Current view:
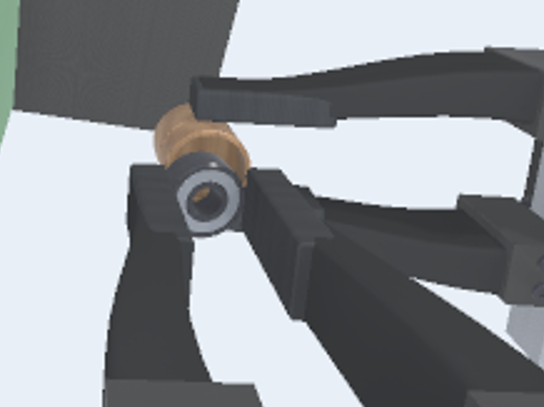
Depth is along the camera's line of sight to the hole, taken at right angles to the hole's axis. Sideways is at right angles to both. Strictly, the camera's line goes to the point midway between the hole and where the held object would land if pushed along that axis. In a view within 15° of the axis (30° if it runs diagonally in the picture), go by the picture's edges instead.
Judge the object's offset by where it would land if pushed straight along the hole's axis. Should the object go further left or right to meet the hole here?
right
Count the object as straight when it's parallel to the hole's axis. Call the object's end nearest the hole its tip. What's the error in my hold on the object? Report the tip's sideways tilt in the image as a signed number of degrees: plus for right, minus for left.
-7.0°
